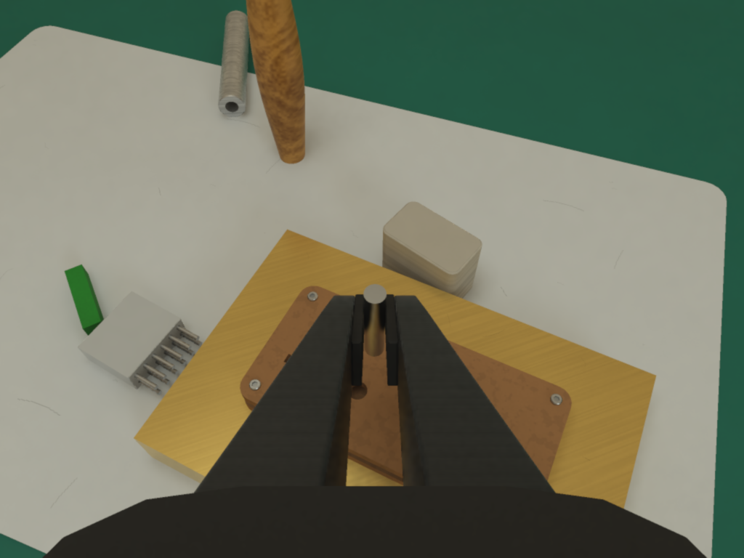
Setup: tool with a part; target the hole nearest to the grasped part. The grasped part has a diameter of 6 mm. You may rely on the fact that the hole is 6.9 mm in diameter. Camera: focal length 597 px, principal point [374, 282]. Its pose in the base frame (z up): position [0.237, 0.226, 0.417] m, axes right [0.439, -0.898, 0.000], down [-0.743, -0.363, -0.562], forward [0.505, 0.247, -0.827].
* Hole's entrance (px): [357, 390]
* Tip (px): [374, 347]
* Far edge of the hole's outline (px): [357, 381]
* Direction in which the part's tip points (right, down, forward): [-0.01, 0.54, 0.84]
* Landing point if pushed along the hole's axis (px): [374, 392]
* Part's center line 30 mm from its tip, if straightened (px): [374, 293]
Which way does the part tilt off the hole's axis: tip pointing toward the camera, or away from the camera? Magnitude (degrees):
Away, 1.3°
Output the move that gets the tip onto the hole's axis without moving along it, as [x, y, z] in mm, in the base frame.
[-2.0, 5.6, 0.0]
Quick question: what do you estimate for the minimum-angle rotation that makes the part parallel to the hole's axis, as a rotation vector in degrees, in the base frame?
[-1, 1, 0]
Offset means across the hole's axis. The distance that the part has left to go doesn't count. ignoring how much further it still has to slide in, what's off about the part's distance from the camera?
it's too close
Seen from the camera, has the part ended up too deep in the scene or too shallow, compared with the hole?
Too shallow
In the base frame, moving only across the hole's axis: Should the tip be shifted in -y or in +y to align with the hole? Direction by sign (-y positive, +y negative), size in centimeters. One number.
-0.56
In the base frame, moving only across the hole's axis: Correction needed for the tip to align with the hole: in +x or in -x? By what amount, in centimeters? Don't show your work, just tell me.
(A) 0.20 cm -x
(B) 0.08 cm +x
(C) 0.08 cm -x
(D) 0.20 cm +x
A
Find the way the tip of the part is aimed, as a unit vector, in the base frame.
[0.02, 0.02, -1.00]
